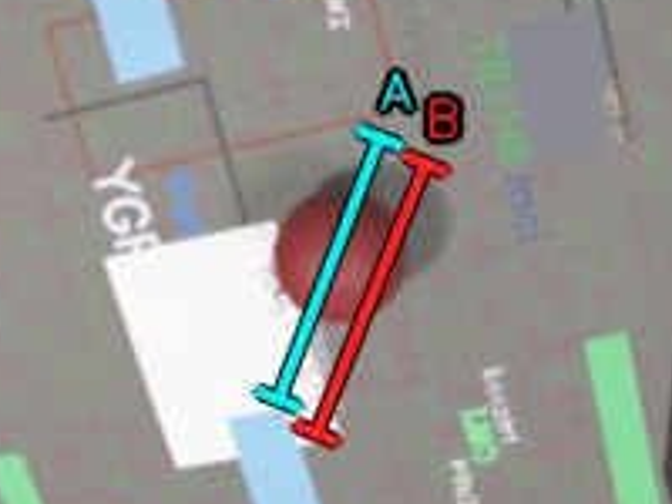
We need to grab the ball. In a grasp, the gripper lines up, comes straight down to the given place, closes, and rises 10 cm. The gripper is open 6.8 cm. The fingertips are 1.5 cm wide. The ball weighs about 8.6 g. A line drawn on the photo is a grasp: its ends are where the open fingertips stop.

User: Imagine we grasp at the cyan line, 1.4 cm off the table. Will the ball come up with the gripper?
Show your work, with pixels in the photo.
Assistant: Open fingertips: [278, 399] and [379, 137]
Way in: clear.
The fingers overlap it by 1.7 cm from their tips.
Width at the pads: 3.0 cm
Once gripped, the pads press on it head-on.
Weight: about 8.6 g
Center of mass: [340, 256], 0.1 cm horizontally from the middle of where it's gripped
The pads can hold that.
Answer: Yes.
